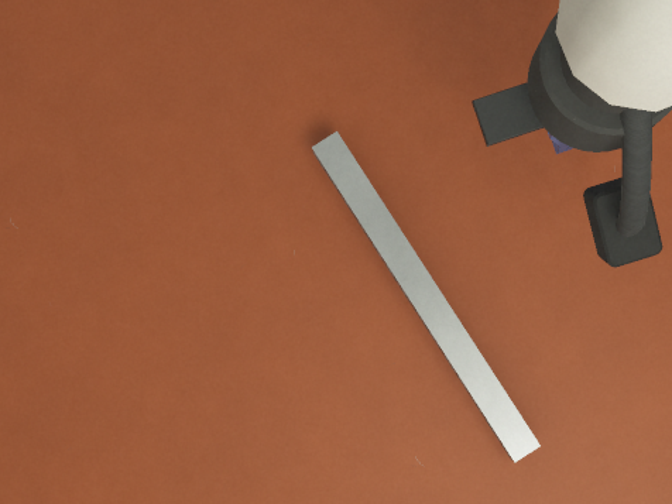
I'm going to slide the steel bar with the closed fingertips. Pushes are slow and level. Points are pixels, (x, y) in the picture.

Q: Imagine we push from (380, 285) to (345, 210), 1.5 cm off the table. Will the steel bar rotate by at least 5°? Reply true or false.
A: false
